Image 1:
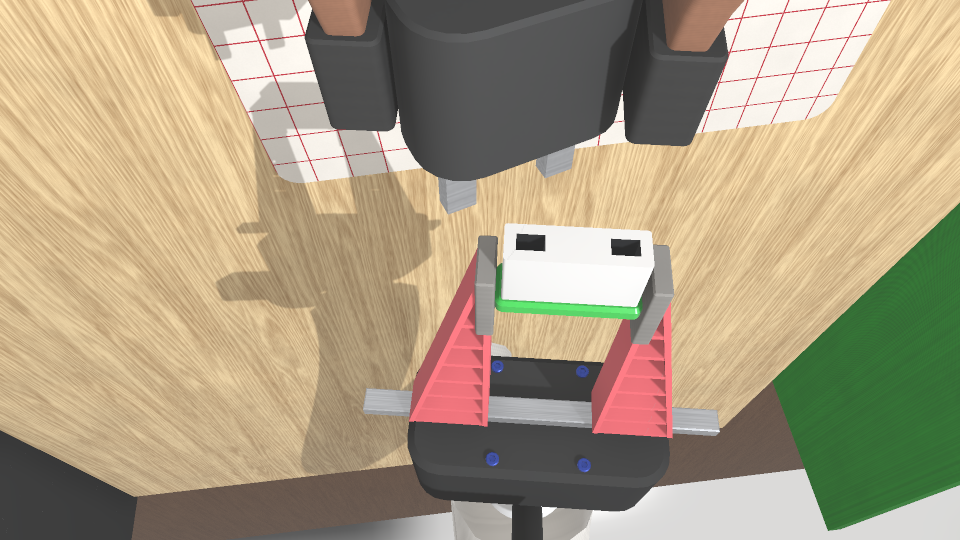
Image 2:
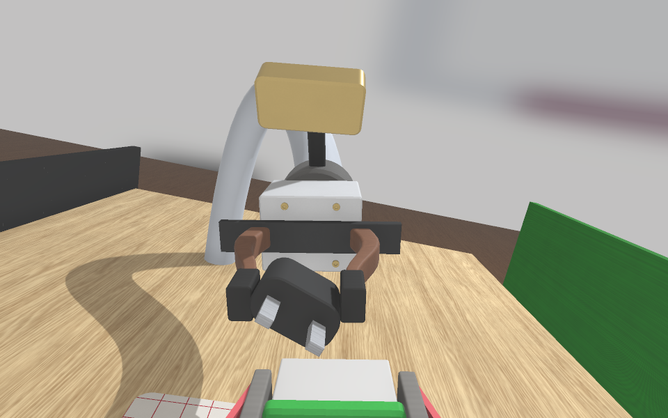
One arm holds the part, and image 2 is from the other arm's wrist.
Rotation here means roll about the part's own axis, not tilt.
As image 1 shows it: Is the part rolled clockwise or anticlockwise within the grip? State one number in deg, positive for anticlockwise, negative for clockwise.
30
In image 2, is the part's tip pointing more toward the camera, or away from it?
Toward
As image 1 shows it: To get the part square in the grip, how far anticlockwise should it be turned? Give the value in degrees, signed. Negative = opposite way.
-30
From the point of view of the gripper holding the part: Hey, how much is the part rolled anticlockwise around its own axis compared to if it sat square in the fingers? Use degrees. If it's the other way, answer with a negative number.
30
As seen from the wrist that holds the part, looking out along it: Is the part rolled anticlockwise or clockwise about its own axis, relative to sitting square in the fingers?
Anticlockwise
